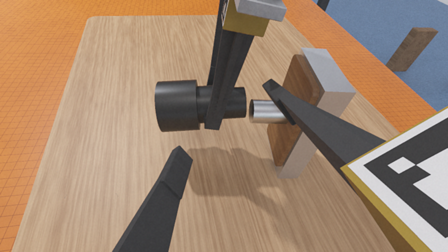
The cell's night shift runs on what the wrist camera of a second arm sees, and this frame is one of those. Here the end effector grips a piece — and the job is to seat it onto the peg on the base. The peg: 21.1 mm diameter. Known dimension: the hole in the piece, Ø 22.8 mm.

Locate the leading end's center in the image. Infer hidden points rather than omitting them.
x=244, y=102
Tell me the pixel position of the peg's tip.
x=251, y=111
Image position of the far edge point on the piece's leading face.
x=242, y=102
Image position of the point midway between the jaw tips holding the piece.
x=211, y=111
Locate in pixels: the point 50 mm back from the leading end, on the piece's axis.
x=190, y=105
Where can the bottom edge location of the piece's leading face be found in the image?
x=245, y=117
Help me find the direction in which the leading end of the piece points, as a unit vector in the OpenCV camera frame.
[1.00, -0.06, 0.05]
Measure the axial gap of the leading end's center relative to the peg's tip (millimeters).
4 mm
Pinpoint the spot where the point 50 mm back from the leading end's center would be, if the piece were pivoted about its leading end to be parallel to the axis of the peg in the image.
x=189, y=100
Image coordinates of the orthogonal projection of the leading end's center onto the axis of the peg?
x=246, y=111
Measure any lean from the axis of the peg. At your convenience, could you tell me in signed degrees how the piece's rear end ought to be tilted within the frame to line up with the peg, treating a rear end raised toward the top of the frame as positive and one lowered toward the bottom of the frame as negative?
+5°
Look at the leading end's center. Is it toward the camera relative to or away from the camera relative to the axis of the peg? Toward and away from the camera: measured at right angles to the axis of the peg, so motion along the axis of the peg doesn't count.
away
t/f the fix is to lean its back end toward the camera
true
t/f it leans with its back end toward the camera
false
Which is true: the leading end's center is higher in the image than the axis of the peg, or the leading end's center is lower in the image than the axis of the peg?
higher
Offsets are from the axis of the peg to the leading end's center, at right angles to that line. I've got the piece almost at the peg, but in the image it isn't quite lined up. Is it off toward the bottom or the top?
top
